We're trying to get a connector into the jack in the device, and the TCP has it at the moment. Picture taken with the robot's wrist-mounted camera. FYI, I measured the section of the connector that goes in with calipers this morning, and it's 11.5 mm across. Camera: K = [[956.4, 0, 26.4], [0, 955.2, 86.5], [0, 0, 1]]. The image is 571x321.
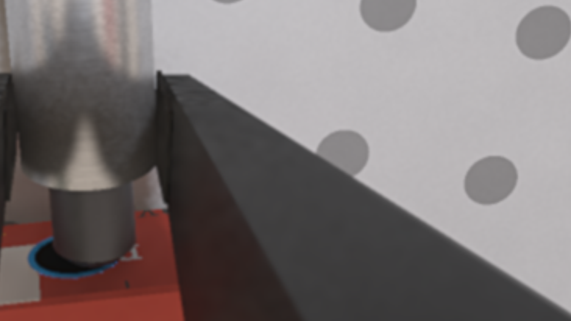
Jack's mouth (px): [74, 254]
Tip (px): [95, 252]
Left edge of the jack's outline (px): [34, 258]
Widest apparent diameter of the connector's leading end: 57 px
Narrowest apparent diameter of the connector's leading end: 28 px
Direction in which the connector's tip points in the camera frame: [0.08, 0.94, 0.33]
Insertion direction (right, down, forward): [0.11, 0.95, 0.30]
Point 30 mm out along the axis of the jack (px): [53, 53]
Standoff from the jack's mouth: 2 mm
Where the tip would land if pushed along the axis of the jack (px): [96, 263]
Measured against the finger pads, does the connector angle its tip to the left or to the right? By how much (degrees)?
Right, 5°
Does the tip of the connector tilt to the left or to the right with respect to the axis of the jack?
Left
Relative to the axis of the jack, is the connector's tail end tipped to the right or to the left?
Right
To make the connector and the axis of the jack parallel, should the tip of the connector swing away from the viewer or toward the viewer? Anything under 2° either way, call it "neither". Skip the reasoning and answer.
neither
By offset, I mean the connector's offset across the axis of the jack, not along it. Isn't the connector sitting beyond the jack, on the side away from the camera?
No
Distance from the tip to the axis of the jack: 4 mm
